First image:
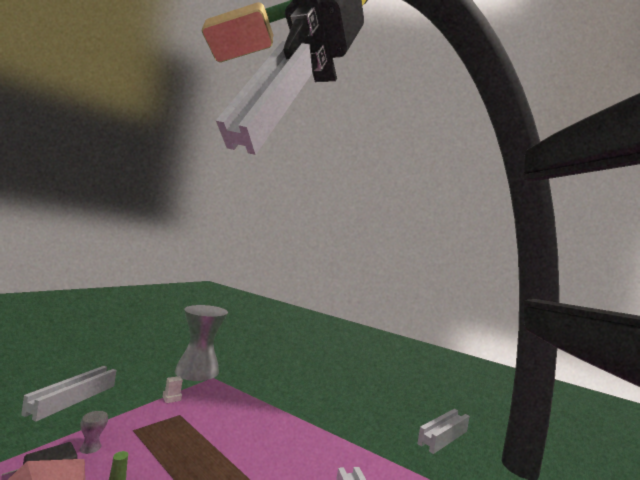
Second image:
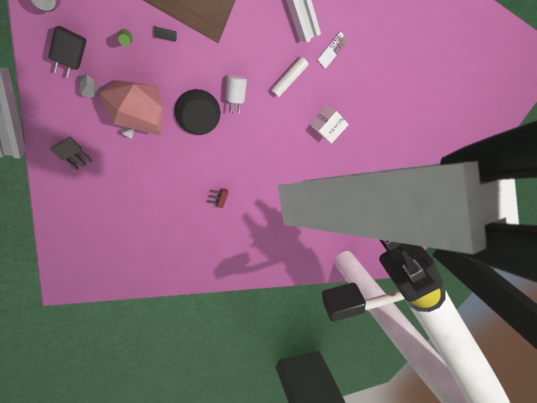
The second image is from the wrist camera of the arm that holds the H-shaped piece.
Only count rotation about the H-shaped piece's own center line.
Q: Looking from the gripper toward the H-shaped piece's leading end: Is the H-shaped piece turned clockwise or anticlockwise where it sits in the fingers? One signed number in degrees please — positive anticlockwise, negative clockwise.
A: 10
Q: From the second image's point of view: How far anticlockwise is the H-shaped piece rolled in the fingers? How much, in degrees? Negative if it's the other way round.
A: 10
